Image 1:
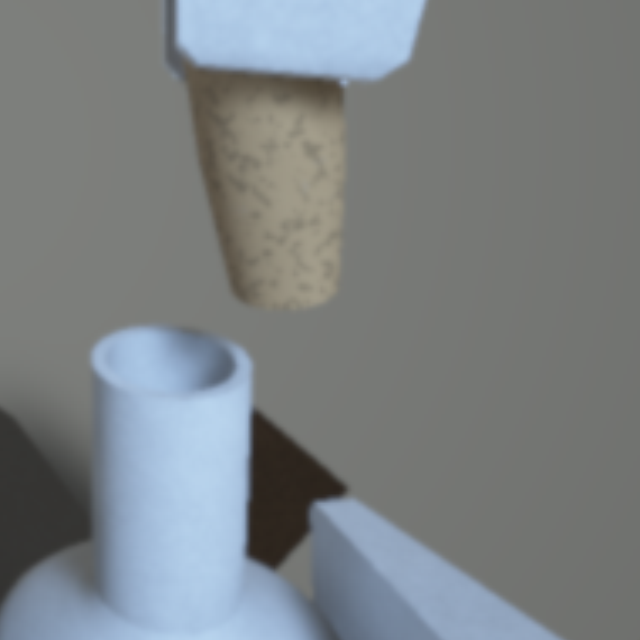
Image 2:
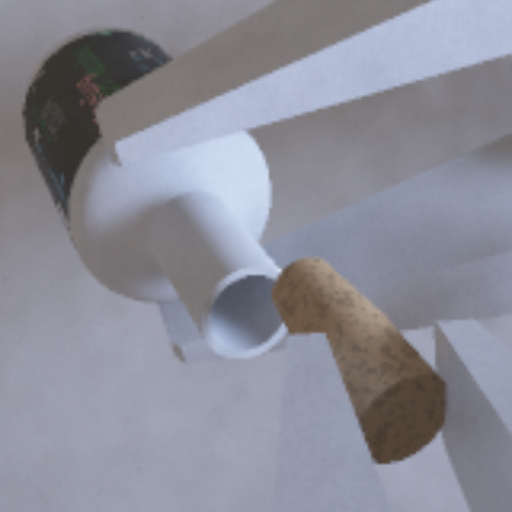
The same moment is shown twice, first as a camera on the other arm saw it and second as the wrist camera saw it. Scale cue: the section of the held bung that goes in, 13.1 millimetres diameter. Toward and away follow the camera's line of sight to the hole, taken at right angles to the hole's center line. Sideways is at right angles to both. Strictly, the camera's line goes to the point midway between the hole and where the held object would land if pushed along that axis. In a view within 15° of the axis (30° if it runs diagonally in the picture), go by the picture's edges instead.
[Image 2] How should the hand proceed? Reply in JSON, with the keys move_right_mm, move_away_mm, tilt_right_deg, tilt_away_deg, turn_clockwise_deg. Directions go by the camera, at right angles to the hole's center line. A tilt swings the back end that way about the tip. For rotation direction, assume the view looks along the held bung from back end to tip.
{"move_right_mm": -9.2, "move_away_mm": 6.8, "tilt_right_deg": 2, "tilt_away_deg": -8, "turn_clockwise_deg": 0}
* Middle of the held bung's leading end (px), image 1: (283, 285)
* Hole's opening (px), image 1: (170, 360)
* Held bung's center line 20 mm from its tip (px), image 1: (264, 90)
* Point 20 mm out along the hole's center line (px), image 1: (173, 182)
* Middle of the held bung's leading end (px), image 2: (302, 285)
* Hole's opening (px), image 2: (248, 313)
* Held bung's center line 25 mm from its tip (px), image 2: (395, 407)
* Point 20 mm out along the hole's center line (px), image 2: (303, 389)
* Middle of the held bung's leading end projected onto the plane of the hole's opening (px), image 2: (271, 249)
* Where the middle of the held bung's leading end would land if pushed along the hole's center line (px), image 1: (279, 386)
